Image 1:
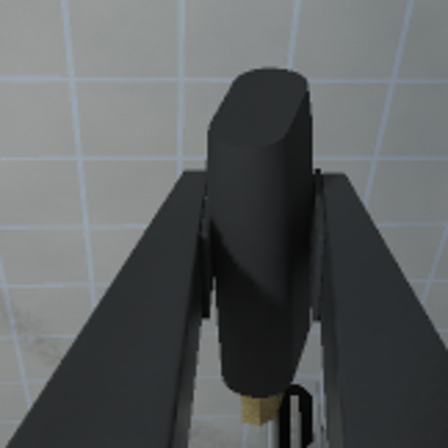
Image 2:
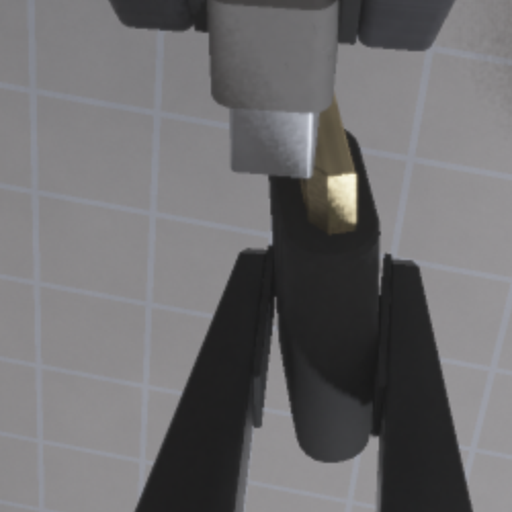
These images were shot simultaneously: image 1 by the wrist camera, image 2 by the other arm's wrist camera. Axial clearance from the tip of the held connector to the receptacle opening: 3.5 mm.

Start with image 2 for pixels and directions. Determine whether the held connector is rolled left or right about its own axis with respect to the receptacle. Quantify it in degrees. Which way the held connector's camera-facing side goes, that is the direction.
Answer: right, 14°
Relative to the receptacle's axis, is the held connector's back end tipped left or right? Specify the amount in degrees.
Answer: right, 3°
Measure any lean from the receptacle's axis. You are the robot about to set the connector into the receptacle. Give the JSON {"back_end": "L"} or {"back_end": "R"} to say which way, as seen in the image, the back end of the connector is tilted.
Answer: {"back_end": "R"}
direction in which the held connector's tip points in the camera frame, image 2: [0.00, -0.72, -0.69]
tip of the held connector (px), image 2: (320, 125)
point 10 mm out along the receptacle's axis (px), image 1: (298, 367)
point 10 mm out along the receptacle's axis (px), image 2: (279, 175)
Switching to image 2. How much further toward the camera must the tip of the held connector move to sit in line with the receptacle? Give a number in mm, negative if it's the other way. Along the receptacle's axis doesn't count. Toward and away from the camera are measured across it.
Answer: 1.3
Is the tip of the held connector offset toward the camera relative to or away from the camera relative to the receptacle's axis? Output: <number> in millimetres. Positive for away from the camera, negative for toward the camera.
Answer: 1.3
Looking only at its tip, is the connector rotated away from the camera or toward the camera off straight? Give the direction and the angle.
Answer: Away from the camera, 3°
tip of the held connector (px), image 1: (269, 392)
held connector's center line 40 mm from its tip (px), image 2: (325, 357)
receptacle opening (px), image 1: (295, 417)
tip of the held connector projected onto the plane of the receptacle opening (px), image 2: (322, 102)
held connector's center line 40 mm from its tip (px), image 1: (261, 169)
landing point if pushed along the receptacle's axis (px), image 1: (268, 408)
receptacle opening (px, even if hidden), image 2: (280, 110)
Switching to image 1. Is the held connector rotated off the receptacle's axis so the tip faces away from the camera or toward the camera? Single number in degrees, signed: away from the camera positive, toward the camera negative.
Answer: 3
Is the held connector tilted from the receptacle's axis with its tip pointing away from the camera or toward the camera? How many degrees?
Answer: away, 3°
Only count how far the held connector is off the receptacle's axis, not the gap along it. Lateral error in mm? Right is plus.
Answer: -4.1 mm
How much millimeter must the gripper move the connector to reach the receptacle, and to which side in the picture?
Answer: 4.1 mm to the right
